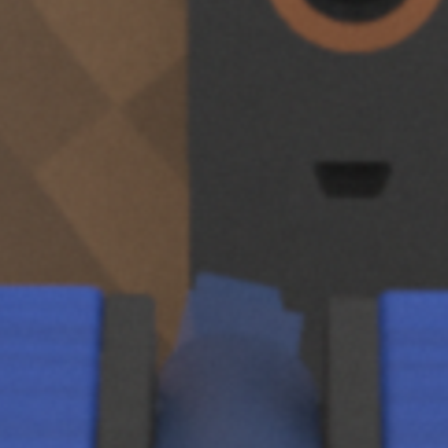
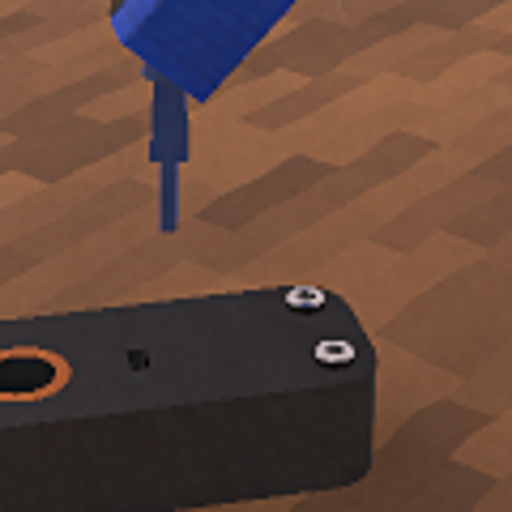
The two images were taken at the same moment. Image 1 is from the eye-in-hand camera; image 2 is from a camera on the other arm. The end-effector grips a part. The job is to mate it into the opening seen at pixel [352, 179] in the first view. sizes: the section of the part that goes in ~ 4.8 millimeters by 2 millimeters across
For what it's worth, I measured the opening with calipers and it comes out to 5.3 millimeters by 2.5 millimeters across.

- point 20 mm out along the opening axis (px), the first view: x=351, y=239
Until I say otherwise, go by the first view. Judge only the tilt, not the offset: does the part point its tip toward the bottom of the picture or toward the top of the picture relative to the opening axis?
up
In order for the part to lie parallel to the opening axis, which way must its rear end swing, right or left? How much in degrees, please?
left, 3 deg
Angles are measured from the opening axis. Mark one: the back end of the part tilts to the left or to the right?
right
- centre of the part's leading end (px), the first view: x=236, y=295
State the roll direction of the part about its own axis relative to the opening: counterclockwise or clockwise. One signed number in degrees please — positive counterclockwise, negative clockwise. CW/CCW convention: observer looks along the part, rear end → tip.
-13
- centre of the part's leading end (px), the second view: x=169, y=225
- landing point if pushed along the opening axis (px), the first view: x=253, y=222
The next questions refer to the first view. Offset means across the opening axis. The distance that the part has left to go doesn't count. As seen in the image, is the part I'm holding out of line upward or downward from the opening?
downward
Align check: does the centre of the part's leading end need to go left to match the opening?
no
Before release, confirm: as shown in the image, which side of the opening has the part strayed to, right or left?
Left
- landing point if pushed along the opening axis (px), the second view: x=173, y=385
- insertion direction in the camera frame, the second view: [0.04, 0.86, 0.50]
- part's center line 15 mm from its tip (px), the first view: x=237, y=371
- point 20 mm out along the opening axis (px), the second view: x=133, y=216
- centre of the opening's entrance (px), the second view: x=138, y=359
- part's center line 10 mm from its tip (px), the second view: x=169, y=143
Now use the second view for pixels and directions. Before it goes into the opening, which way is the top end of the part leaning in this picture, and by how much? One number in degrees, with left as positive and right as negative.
-2°
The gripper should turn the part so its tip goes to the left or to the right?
So the tip goes to the right.
